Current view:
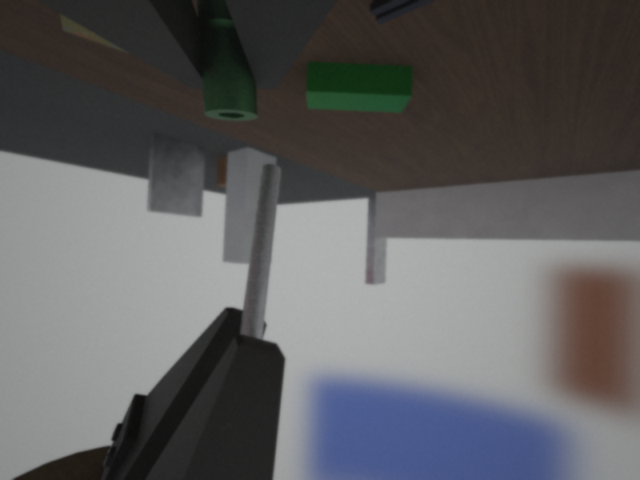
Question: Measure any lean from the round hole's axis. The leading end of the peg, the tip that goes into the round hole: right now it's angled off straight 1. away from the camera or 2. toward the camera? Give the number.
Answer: 1

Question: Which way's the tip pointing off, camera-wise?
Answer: Away from the camera.

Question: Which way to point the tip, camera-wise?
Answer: Toward the camera.

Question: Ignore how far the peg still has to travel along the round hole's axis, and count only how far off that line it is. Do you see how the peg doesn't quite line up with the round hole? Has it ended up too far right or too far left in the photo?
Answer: It's ended up too far right.

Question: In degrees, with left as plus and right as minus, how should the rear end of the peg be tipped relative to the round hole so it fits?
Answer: -9°

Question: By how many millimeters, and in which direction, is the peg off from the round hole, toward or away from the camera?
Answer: 5.7 mm away from the camera
